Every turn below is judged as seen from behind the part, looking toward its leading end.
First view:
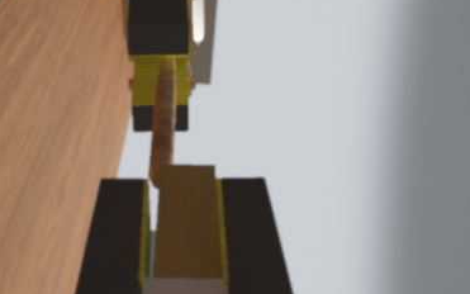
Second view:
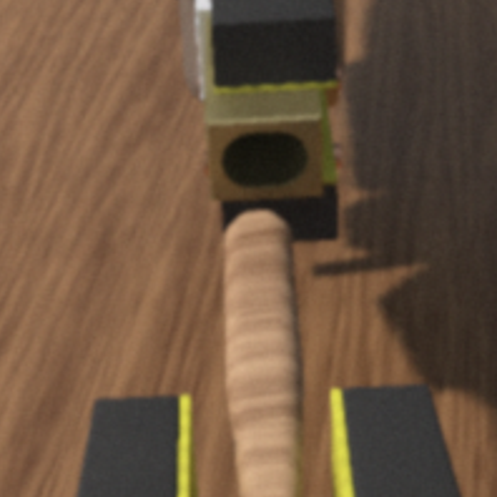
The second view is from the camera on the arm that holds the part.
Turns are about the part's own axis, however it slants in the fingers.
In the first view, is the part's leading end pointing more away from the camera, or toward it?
toward

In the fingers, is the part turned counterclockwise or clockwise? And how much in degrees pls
6° counterclockwise
